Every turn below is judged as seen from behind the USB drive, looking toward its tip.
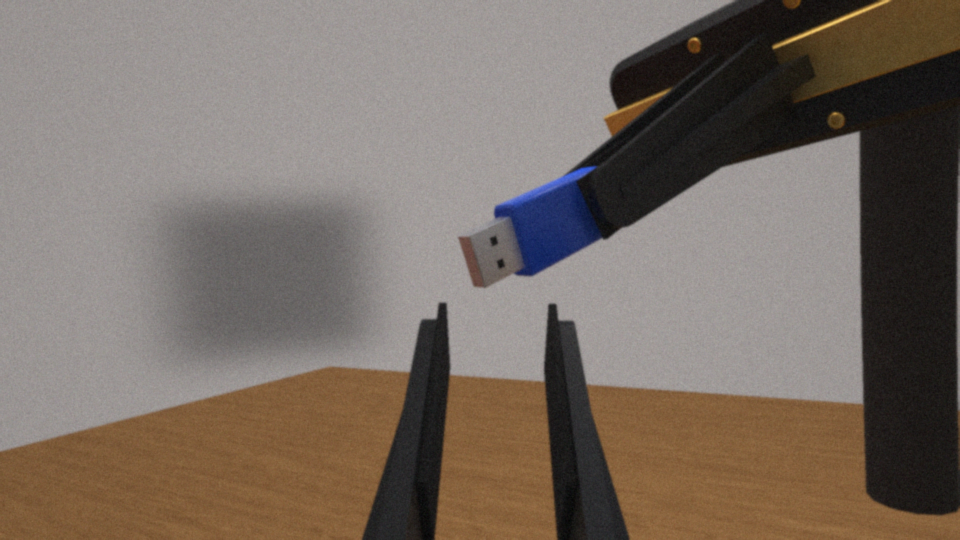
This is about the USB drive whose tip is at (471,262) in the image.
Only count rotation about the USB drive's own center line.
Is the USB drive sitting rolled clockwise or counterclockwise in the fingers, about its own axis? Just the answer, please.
counterclockwise
